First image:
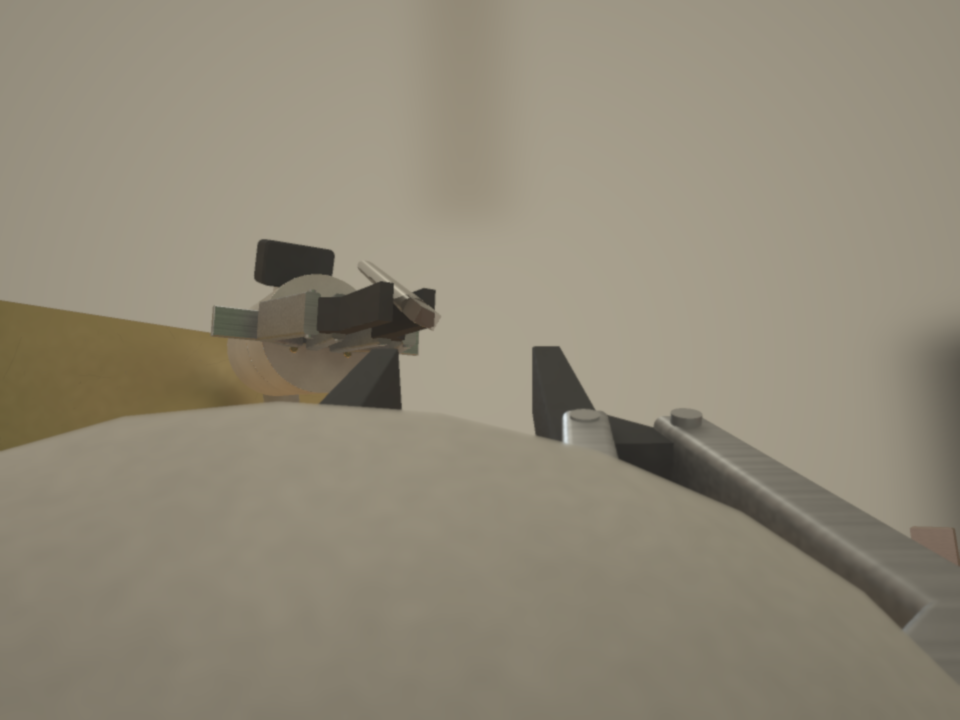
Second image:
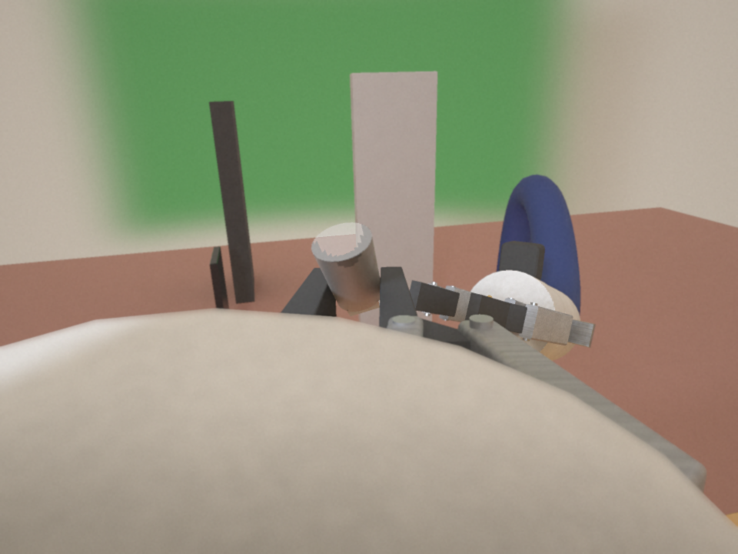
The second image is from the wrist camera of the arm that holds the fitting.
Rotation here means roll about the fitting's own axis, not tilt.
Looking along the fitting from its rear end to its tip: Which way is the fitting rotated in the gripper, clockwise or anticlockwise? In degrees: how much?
16° anticlockwise
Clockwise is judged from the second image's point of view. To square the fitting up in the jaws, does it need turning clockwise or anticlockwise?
clockwise
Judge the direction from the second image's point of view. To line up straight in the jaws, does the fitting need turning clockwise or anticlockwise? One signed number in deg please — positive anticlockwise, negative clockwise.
-16
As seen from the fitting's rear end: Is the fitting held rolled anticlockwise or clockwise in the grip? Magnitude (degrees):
16° anticlockwise
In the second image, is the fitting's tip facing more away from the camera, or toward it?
away
